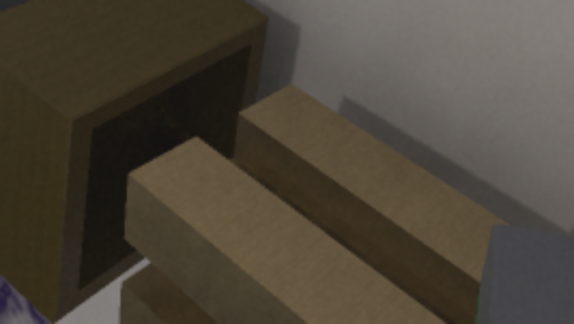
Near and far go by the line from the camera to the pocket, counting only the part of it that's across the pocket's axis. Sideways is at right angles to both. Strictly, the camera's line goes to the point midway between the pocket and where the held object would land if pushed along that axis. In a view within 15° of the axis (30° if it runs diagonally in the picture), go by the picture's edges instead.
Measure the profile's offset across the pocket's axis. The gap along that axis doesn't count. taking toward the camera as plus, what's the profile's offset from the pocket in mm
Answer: +1 mm

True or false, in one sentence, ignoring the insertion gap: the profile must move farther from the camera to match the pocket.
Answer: True, it must move farther from the camera.

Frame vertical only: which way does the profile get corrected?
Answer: Toward the top

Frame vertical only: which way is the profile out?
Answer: Toward the bottom

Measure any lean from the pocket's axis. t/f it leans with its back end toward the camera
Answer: true
